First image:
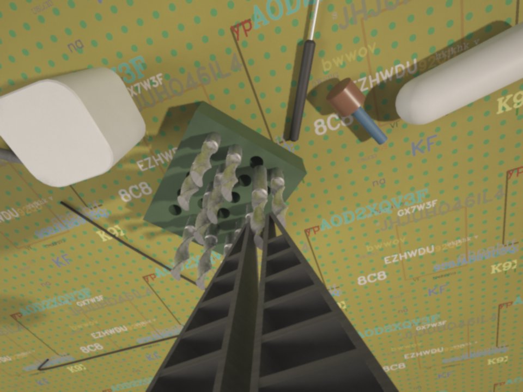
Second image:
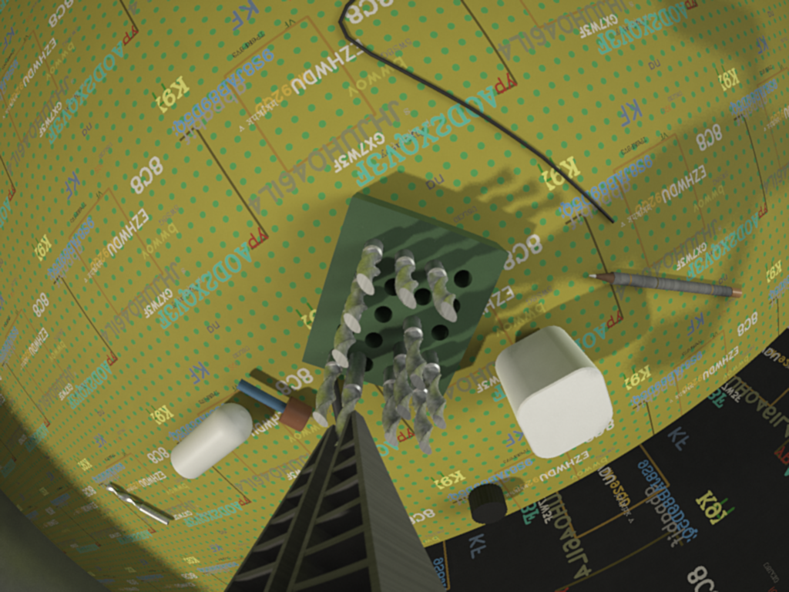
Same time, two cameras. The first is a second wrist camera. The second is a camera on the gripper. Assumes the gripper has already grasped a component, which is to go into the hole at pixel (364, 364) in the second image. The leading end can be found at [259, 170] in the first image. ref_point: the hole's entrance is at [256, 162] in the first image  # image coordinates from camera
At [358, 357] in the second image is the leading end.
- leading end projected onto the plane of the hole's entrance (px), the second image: [358, 356]
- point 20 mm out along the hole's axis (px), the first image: [255, 176]
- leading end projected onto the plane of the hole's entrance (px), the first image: [259, 169]
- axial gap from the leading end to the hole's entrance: 1.2 mm
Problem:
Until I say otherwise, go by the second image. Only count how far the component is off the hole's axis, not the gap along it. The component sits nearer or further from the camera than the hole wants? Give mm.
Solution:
Nearer, 3.9 mm.
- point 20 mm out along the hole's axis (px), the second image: [362, 385]
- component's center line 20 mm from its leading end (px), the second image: [354, 378]
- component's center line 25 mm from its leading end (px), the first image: [259, 190]
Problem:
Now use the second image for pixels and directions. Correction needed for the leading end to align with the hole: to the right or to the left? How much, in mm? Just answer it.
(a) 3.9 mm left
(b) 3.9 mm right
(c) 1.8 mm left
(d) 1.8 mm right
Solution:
b
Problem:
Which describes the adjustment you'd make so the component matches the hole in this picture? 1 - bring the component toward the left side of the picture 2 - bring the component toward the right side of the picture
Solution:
2
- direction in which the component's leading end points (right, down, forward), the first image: [0.00, -0.50, 0.87]
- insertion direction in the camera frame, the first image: [0.00, -0.50, 0.87]
